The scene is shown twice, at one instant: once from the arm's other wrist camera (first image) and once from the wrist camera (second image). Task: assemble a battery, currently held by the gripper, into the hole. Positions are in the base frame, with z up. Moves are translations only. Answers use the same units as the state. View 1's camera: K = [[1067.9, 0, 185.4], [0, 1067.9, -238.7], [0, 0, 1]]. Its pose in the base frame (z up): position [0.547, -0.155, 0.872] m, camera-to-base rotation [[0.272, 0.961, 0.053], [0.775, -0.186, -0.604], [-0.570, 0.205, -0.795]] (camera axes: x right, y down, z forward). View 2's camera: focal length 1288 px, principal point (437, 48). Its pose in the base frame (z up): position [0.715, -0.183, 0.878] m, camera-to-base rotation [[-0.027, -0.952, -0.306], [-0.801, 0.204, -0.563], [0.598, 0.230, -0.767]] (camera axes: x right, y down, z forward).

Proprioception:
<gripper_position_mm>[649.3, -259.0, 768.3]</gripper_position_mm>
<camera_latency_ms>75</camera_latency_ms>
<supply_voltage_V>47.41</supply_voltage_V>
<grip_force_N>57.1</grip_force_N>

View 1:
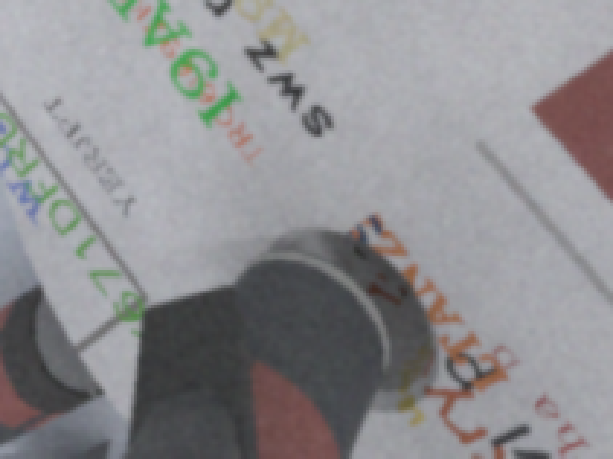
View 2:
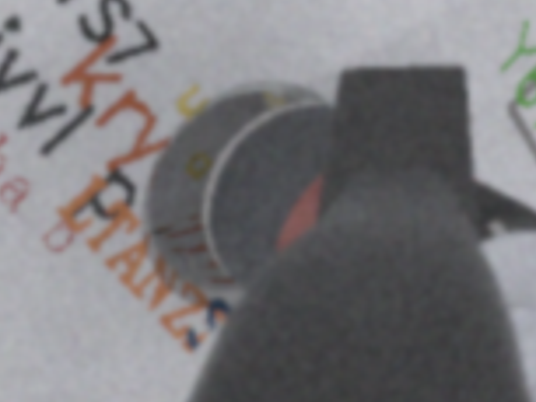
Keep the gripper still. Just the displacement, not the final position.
[0.0, 0.0, 0.0]
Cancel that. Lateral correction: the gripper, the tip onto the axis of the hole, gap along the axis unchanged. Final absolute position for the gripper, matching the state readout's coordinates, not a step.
[650.0, -254.2, 768.3]
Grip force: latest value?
57.1 N
